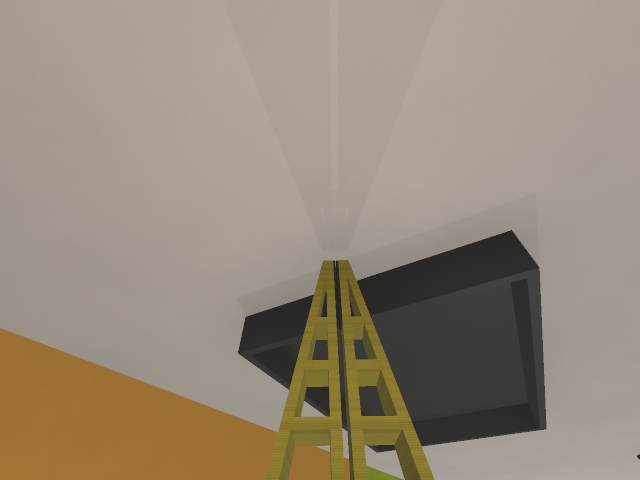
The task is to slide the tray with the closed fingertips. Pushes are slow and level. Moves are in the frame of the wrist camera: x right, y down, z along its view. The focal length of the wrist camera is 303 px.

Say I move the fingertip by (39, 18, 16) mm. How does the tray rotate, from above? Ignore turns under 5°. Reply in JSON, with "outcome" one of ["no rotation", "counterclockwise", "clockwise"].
{"outcome": "clockwise"}

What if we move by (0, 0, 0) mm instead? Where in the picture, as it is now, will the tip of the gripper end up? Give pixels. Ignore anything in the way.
(335, 265)

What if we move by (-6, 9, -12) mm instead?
(320, 291)
